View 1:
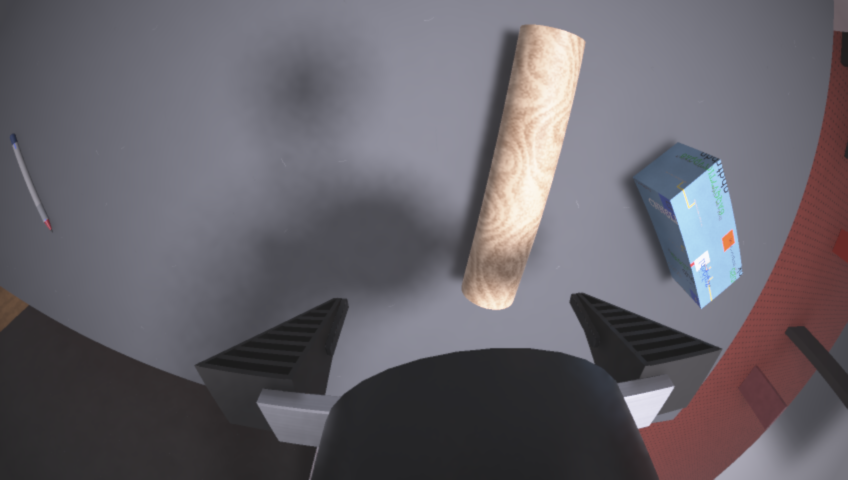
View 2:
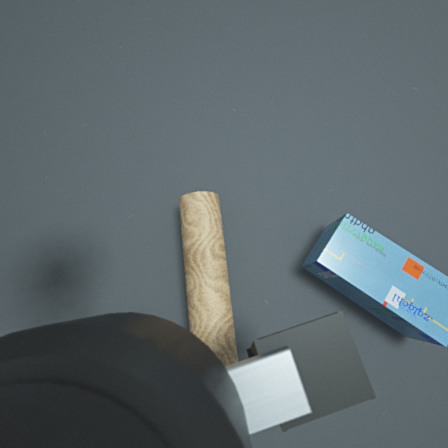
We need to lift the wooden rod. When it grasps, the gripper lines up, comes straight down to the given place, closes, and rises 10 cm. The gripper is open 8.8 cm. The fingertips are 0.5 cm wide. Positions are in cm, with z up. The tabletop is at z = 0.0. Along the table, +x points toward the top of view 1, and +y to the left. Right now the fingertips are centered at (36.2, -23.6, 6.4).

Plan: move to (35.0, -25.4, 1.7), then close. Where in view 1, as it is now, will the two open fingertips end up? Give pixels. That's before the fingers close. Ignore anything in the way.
(404, 267) and (566, 264)

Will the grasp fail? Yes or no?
No
